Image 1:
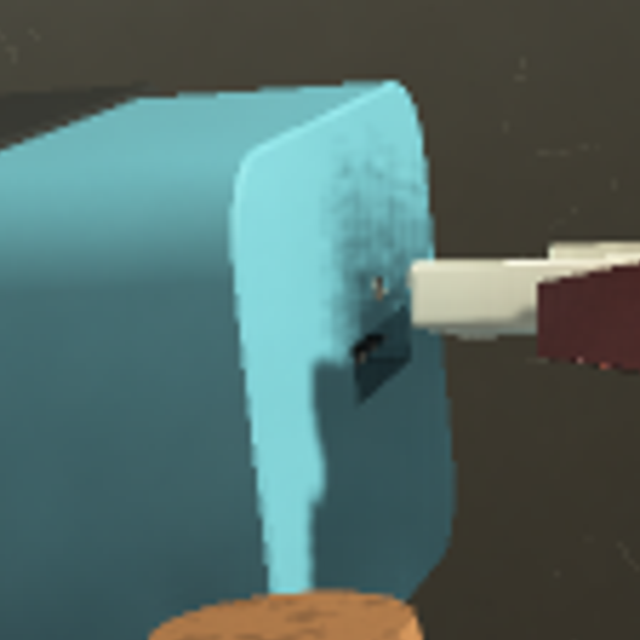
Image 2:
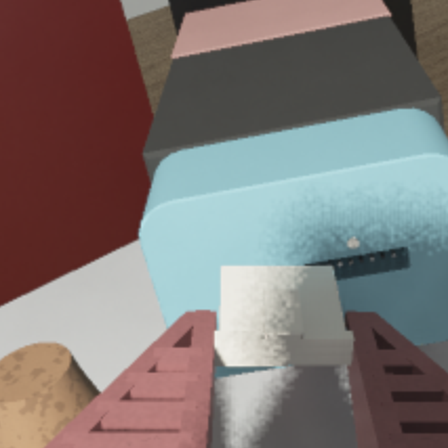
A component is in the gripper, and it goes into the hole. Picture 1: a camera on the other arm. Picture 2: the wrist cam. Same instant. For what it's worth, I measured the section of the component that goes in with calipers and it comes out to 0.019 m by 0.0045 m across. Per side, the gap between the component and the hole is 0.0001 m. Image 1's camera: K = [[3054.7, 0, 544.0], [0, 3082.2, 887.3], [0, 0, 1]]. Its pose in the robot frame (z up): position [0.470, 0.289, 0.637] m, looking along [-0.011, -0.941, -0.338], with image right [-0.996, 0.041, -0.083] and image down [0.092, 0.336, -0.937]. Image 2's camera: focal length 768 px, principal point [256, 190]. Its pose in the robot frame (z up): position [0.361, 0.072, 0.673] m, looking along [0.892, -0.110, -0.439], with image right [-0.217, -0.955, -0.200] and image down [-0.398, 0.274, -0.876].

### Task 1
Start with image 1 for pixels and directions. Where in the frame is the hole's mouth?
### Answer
[382, 353]

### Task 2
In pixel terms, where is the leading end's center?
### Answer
[435, 301]

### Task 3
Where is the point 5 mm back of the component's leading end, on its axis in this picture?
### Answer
[501, 299]

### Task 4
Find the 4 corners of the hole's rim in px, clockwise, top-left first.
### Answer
[351, 346], [406, 303], [411, 360], [358, 407]

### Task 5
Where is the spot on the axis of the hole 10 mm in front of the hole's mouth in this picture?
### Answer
[504, 347]

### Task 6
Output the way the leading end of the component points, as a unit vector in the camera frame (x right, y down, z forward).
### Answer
[-0.99, -0.01, 0.17]

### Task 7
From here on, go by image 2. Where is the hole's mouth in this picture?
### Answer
[357, 266]

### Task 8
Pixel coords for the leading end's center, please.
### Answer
[276, 275]

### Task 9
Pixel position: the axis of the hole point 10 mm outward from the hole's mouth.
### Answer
[364, 297]

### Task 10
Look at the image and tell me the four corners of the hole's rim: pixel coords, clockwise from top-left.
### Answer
[302, 264], [408, 246], [411, 267], [307, 285]

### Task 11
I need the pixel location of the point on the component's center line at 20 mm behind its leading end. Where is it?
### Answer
[283, 351]

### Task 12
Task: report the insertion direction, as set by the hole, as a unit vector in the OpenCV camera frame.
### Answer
[0.00, -0.45, 0.89]

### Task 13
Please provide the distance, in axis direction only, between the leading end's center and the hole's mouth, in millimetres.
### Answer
8.0 mm

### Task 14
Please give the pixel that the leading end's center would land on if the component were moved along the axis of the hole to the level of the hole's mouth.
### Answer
[275, 251]

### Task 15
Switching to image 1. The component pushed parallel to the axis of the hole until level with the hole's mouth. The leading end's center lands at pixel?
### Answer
[333, 307]

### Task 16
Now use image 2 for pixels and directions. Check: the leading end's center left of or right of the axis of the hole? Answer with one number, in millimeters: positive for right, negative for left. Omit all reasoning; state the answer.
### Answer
-14.2

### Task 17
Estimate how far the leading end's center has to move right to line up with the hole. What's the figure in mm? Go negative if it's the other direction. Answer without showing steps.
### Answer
14.2

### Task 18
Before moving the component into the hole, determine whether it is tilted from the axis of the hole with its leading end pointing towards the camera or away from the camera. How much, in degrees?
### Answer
Towards, 2°

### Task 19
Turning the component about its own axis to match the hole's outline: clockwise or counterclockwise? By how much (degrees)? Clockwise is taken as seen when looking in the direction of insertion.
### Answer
Counterclockwise, 12°

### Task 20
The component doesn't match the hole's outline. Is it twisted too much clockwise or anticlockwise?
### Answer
clockwise

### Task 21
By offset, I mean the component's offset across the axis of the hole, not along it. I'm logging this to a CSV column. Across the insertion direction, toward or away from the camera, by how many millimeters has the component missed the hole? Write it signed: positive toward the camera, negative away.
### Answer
5.4

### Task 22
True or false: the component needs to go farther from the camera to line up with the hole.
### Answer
True

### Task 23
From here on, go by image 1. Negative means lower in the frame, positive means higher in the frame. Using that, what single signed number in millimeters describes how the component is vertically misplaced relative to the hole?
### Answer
+3.7 mm

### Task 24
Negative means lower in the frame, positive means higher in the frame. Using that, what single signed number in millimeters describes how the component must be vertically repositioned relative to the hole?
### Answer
-3.7 mm
